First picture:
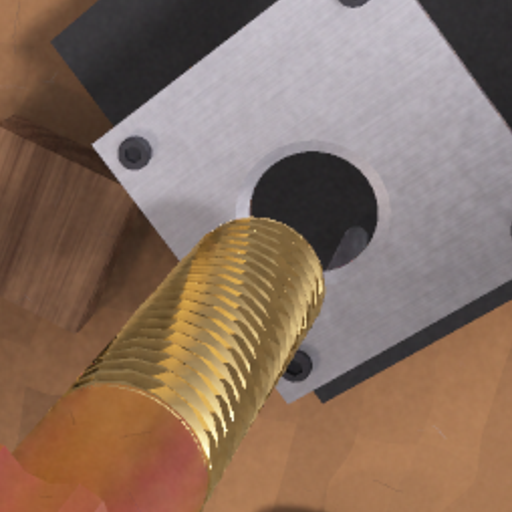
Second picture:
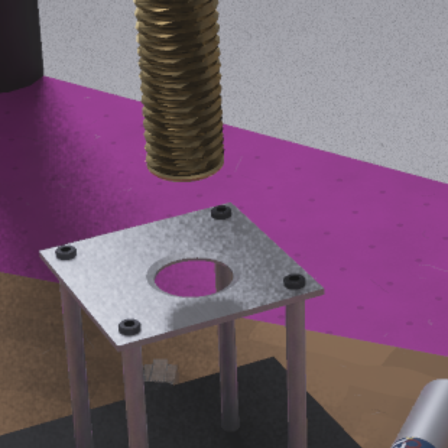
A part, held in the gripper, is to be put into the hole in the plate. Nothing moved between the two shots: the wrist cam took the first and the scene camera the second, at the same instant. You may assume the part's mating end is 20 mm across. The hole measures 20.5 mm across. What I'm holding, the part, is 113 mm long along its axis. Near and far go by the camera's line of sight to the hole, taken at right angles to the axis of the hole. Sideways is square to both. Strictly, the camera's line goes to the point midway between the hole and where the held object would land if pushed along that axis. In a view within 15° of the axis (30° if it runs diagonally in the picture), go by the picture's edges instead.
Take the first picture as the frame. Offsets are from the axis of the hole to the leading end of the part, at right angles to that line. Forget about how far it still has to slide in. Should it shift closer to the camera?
Yes
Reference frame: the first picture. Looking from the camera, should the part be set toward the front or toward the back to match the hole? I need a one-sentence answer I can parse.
It should be set toward the front.
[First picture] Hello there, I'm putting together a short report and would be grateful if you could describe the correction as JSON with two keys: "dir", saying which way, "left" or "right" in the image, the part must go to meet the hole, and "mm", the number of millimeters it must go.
{"dir": "right", "mm": 1.9}
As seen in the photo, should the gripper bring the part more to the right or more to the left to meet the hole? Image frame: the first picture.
It should bring it more to the right.
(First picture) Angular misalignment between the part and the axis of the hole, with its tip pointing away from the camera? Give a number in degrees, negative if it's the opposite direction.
-1
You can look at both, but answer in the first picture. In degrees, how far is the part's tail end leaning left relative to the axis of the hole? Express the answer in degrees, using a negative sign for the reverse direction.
+2
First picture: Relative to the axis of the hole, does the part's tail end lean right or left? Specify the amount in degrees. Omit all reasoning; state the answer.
2° left
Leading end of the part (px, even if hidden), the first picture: [256, 280]
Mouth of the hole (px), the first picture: [311, 214]
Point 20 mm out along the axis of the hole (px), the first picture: [288, 254]
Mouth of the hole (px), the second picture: [193, 273]
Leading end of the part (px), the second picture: [185, 164]
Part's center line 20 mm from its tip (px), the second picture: [181, 90]
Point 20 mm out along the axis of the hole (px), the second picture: [189, 204]
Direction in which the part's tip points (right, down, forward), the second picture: [0.05, 0.83, 0.56]
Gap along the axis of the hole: 32.2 mm
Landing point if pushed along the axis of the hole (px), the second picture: [191, 277]
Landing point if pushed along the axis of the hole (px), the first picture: [298, 213]
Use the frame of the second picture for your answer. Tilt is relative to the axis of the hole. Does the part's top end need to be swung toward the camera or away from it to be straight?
The top end needs to be swung away from the camera.
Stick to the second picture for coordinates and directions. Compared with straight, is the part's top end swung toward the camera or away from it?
The top end is swung toward the camera.
